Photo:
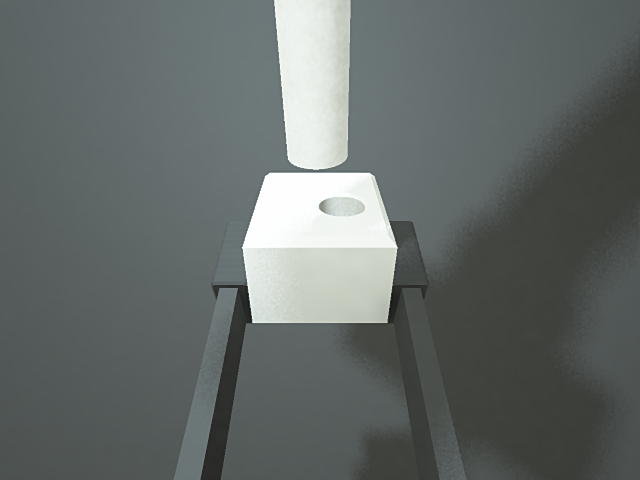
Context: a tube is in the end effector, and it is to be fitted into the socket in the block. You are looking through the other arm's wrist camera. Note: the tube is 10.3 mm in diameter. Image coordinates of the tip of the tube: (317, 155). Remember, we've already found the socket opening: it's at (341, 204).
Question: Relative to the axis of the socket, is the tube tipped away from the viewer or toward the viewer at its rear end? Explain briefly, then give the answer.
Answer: If it were straight, the tube would be seen about 71° from end-on
It's seen about 65° from end-on
Its rear end leans 71 - 65 = 6° toward the viewer, so its tip points away from the viewer
Final answer: Toward
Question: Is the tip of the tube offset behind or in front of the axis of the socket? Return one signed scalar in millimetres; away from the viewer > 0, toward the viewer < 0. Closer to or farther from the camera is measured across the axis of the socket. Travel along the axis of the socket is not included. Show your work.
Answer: Tip at (317, 155), socket at (341, 204)
Gap along the axis ≈ 15.9 mm
Pushed straight in, it lands at (317, 233)
Its miss has a component of 29.8 px toward the viewer
Scale that way ≈ 2.3 px/mm
Offset = 29.8 / 2.3 = 13.0 mm
Final answer: -13.0
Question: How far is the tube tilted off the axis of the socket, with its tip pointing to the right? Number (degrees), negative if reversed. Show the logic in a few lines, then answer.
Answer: Tip at (317, 155)
10 mm back along its center line: (315, 96)
If it were straight, that would be at (317, 94)
The difference has a component of 1.5 px to the left
At about 6.35 px/mm, that's 1.5 / 6.35 = 0.2 mm
Its rear end leans asin(0.2 / 10) = 1° that way, so its tip points to the right
Final answer: 1
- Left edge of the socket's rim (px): (318, 203)
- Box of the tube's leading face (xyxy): [288, 143, 347, 169]
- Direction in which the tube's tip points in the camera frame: [0.03, 0.79, 0.61]
